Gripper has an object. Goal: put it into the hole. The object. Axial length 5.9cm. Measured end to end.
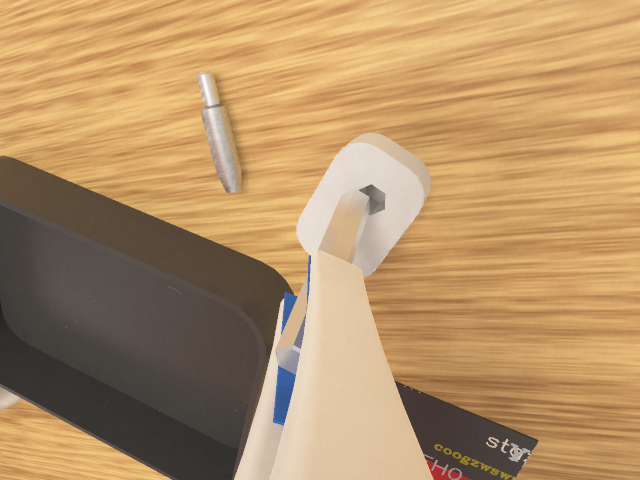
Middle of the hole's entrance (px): x=370, y=200
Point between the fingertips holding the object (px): x=319, y=284
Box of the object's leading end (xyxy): [344, 190, 368, 212]
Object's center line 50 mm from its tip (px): x=307, y=329
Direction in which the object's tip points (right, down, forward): [0.26, -0.60, 0.76]
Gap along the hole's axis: 4 mm
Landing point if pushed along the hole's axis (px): x=359, y=196
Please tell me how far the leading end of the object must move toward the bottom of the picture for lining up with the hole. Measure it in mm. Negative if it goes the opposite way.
1
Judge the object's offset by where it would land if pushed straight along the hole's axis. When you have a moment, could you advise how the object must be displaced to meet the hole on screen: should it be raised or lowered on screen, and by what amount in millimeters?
Lowered, 1 mm
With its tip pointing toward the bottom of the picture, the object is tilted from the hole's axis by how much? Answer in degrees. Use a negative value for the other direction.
-12
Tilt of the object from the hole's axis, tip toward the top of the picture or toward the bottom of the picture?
Up
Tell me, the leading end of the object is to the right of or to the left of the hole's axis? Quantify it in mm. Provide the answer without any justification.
Left, 3 mm
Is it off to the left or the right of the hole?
left
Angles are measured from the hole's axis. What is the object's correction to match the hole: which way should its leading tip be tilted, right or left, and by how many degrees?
Right, 5 degrees
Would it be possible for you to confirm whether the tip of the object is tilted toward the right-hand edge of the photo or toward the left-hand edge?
It is tilted toward the left-hand edge.
